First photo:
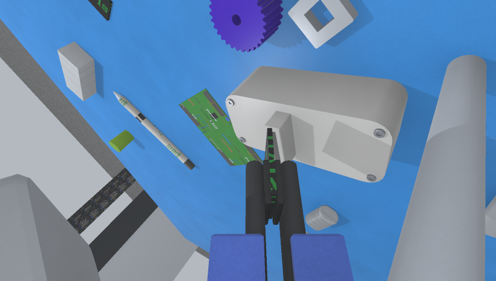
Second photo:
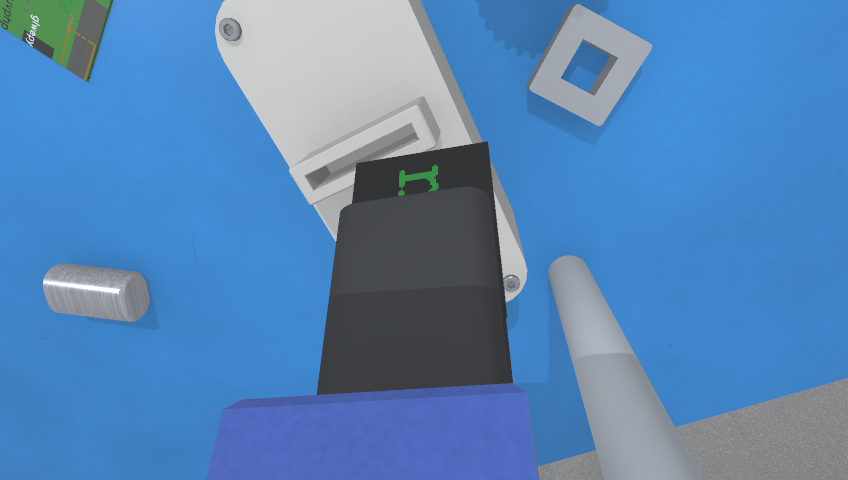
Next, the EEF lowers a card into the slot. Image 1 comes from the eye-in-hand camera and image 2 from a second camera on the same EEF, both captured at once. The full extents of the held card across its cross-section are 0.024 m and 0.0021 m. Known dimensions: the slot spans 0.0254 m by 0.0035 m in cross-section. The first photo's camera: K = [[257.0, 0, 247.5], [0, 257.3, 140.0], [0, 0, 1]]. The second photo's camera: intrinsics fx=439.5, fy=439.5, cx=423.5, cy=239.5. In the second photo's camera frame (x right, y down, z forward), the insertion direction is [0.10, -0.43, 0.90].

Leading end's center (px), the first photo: x=267, y=143
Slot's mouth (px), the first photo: x=275, y=149
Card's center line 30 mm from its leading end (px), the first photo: x=271, y=203
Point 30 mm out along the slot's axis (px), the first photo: x=245, y=191
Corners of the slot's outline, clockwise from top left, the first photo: x=269, y=130, x=275, y=132, x=281, y=165, x=275, y=163
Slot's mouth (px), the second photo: x=360, y=158
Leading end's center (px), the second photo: x=421, y=155
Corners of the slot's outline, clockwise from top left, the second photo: x=304, y=176, x=411, y=123, x=419, y=140, x=313, y=190
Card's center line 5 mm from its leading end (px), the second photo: x=421, y=176
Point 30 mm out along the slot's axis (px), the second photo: x=312, y=213
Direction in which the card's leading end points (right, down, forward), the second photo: [0.00, -0.84, 0.54]
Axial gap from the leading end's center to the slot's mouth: 9 mm
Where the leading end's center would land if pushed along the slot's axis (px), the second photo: x=426, y=143
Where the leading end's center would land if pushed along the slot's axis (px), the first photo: x=277, y=131

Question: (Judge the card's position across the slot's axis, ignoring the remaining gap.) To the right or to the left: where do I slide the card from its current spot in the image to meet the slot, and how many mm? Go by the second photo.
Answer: To the left, 14 mm

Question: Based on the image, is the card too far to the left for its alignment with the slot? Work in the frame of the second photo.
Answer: No

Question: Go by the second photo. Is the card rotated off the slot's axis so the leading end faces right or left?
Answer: Left

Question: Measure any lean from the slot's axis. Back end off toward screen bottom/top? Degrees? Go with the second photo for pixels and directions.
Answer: Toward screen bottom, 32°

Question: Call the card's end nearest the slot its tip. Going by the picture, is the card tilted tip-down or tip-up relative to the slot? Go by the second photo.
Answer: tip-up

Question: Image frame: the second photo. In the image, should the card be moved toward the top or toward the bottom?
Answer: Bottom

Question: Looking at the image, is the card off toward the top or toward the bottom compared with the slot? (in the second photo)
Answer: It's off toward the top of the image.

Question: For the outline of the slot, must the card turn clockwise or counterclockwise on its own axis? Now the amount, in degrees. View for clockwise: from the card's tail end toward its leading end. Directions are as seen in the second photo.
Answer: Counterclockwise, 15°

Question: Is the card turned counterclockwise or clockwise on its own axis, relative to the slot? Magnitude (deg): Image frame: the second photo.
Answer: Clockwise, 15°
